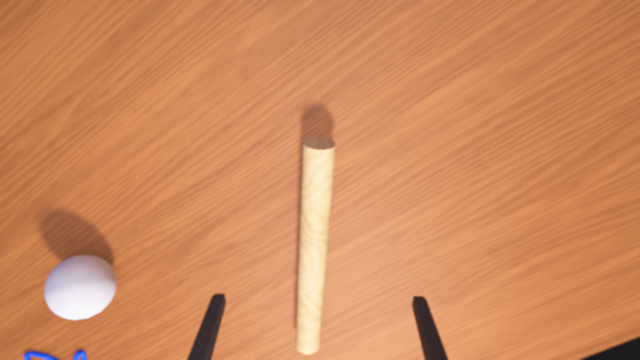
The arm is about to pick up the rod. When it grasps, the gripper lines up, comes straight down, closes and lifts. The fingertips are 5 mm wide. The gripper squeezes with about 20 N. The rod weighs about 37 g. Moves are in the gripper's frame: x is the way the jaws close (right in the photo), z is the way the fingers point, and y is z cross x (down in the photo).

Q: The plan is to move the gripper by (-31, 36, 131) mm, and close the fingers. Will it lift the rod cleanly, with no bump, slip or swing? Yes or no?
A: No

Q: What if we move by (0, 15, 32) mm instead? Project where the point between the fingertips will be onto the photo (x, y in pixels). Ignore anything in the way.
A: (319, 268)

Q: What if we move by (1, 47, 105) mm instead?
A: (321, 228)
